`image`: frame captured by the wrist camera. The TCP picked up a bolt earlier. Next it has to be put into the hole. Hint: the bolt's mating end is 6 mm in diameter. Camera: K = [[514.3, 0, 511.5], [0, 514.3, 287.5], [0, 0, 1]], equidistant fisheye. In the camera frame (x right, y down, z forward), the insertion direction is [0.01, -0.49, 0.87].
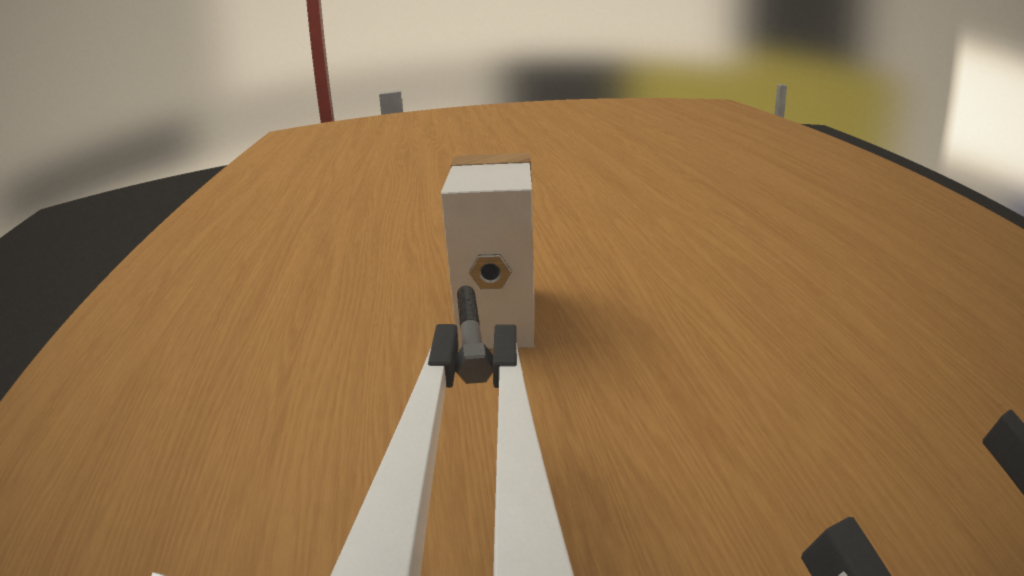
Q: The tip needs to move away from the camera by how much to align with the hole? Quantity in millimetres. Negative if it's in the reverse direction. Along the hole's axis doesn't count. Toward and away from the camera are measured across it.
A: +7.0

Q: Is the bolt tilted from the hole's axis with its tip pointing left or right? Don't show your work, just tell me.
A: Left

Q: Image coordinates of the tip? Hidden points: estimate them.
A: (465, 292)

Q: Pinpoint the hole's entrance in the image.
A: (490, 273)

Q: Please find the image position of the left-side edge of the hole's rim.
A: (480, 271)

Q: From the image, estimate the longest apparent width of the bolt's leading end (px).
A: 18 px

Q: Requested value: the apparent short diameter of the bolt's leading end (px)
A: 15 px

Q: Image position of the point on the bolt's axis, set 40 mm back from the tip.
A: (475, 370)

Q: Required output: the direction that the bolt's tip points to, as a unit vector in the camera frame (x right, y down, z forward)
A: [-0.14, -0.49, 0.86]

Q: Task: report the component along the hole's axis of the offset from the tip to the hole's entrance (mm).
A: 29.0 mm

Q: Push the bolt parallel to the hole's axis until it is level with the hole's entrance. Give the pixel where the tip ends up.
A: (472, 253)

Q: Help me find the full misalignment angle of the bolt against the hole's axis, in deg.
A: 8°
